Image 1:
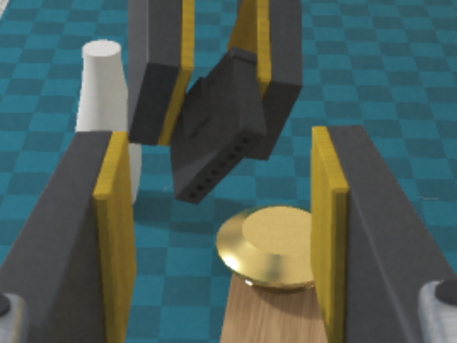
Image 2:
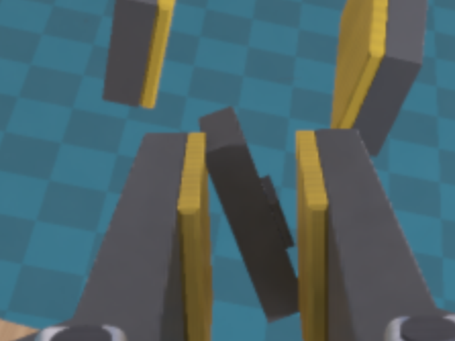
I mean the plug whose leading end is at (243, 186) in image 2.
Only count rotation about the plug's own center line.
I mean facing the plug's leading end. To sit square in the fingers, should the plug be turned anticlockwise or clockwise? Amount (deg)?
18° anticlockwise
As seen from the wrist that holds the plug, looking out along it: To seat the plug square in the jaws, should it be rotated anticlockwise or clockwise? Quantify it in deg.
18° clockwise
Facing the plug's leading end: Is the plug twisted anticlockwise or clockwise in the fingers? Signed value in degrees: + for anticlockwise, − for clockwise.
-18
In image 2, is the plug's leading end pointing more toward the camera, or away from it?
away
